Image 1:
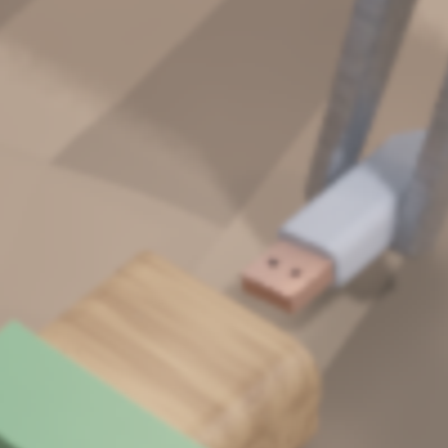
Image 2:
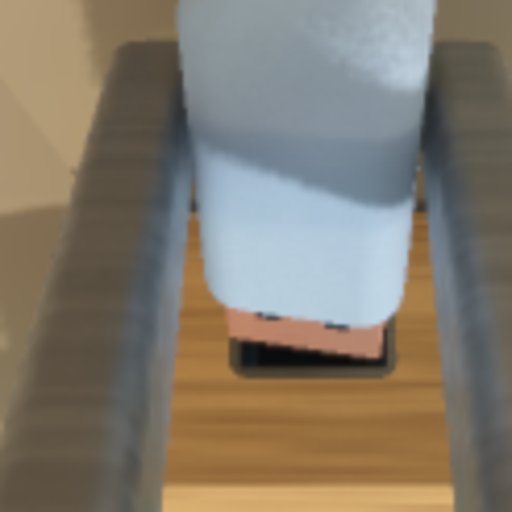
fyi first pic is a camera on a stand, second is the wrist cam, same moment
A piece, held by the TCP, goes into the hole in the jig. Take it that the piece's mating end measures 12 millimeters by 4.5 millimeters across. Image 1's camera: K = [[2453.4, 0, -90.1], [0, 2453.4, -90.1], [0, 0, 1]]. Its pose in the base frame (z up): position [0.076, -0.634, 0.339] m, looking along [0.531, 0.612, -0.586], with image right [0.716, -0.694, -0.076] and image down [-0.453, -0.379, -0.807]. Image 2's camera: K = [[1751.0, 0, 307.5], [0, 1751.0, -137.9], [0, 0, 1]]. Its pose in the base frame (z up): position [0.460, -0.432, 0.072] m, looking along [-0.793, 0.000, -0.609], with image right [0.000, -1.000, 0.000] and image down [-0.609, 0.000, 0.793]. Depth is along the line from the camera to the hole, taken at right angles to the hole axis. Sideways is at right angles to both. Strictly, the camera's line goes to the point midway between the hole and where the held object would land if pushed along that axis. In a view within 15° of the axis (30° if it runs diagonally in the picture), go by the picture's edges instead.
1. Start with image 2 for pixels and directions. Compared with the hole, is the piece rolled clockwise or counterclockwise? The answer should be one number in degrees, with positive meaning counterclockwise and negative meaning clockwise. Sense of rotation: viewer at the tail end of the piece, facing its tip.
-9
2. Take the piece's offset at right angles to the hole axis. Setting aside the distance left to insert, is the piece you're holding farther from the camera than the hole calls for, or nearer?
Nearer
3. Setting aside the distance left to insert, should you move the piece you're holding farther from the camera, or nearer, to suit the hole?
Farther
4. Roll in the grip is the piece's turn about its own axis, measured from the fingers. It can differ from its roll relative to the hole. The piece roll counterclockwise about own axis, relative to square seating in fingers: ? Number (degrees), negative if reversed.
-9
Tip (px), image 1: (265, 294)
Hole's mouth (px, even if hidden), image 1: (224, 344)
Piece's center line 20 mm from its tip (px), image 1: (334, 236)
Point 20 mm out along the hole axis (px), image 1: (295, 285)
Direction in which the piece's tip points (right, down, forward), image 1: [-0.72, 0.45, -0.53]
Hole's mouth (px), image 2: (313, 339)
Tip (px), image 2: (308, 322)
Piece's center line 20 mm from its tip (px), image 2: (308, 207)
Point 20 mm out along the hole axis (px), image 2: (313, 237)
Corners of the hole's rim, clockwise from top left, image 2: (240, 311), (385, 311), (387, 368), (238, 368)
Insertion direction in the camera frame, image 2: [0.00, 0.61, 0.79]
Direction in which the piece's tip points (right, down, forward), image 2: [0.00, 0.61, 0.79]
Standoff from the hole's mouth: 0.0120 m
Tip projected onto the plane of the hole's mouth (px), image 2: (308, 378)
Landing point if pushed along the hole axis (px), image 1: (223, 330)
